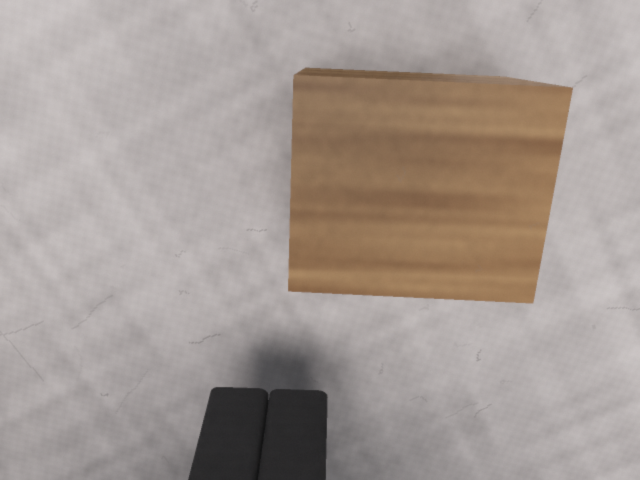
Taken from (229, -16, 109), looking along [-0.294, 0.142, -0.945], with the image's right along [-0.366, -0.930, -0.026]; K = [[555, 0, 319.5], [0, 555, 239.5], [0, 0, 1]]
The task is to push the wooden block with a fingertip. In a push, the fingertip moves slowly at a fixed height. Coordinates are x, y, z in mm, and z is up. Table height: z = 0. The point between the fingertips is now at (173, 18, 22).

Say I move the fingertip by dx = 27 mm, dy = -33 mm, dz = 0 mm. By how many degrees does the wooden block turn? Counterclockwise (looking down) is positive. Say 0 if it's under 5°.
0
